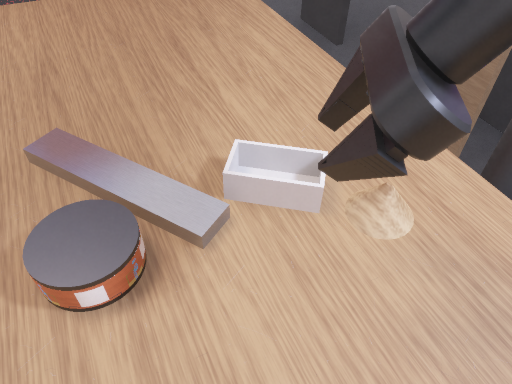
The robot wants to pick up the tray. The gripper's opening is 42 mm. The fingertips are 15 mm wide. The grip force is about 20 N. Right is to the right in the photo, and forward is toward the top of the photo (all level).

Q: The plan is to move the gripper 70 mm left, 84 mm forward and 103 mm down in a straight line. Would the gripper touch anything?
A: Yes.
